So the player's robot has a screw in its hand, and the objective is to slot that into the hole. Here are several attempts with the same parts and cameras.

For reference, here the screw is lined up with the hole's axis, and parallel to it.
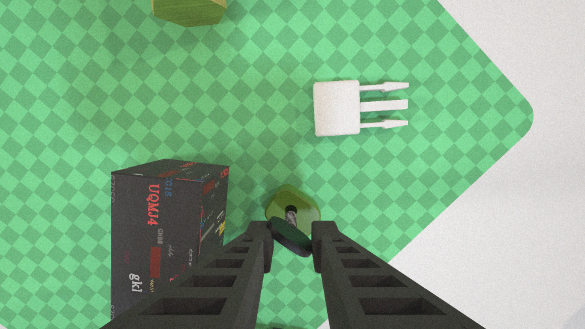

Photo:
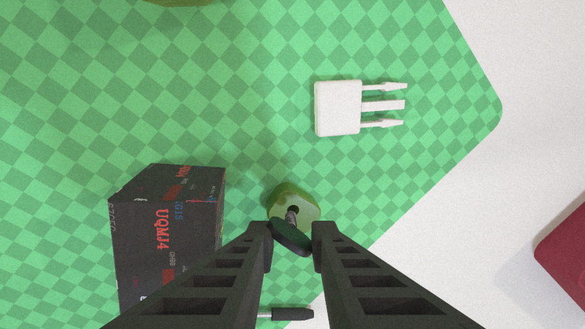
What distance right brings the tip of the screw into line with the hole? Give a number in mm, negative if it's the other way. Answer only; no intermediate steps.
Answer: 2.1
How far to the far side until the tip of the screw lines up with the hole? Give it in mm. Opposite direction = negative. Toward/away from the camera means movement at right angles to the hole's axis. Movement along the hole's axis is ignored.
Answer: 3.3
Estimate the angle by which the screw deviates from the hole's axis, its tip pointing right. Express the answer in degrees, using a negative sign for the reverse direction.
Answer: 7
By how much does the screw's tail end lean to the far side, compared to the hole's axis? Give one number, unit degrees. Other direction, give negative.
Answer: -12
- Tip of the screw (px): (290, 216)

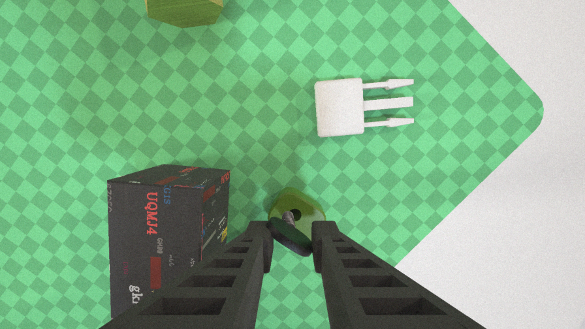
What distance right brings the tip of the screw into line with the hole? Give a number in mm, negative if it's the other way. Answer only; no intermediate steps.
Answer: 3.7
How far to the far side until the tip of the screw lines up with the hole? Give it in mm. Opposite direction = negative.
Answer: 0.5
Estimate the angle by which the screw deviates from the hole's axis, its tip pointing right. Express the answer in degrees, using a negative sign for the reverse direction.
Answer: -4
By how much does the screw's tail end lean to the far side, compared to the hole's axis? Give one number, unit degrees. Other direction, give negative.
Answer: 0
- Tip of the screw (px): (287, 216)

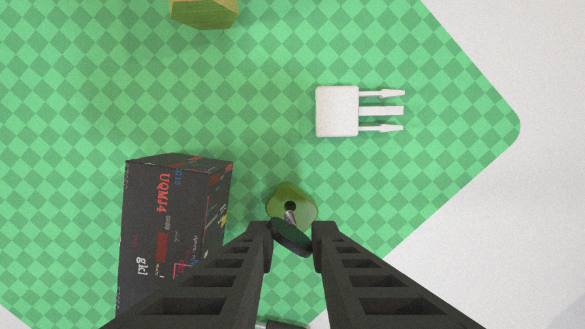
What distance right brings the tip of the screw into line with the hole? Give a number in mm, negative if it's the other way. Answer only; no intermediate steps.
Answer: 0.1
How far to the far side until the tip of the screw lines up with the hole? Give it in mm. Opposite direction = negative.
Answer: 0.1
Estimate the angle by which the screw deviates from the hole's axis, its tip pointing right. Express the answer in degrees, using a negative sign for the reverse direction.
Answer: -2
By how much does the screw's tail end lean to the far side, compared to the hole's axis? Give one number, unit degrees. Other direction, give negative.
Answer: 2
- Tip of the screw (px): (289, 215)

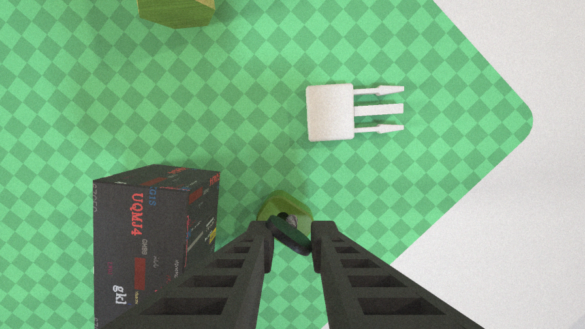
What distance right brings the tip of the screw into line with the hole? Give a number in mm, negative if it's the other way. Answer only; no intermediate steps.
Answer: -4.8
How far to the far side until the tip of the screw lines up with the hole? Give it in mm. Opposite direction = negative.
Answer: 0.8
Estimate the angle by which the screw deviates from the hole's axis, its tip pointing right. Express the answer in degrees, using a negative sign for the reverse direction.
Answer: 3
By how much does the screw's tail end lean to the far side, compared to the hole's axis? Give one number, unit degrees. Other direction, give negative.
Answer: -6
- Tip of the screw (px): (292, 219)

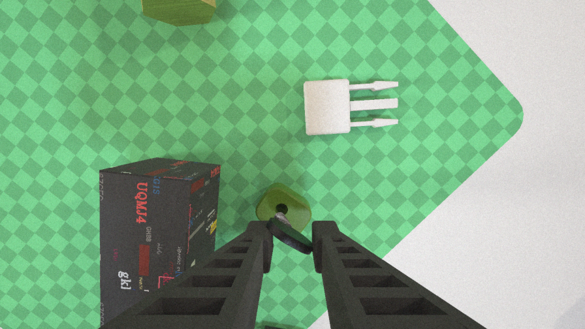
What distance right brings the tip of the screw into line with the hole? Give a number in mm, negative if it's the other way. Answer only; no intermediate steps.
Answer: 0.6
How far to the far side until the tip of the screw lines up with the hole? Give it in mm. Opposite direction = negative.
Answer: -1.2
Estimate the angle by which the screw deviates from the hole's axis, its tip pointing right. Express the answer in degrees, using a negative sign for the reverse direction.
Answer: -14
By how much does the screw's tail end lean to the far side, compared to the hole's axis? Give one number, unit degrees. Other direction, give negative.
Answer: -4
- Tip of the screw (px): (279, 217)

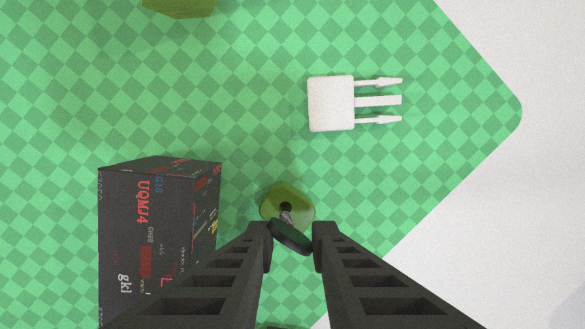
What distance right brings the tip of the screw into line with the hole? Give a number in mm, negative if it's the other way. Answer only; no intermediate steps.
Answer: 0.4
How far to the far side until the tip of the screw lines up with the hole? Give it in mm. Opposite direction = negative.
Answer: -2.2
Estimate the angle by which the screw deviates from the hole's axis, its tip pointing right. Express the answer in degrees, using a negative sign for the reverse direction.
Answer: -6
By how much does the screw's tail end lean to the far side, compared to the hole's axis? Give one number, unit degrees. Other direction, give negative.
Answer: 0
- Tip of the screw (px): (284, 216)

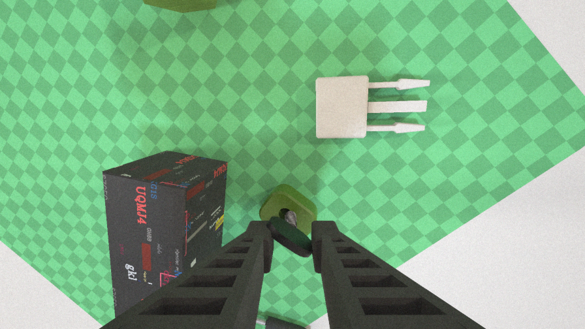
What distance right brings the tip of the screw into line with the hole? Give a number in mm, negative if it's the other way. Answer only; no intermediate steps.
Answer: -3.1
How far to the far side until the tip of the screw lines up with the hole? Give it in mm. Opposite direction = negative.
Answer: 1.4
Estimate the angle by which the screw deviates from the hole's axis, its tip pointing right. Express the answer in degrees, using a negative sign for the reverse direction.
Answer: -6
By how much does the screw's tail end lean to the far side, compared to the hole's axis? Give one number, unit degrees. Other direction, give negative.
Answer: -9
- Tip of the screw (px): (290, 216)
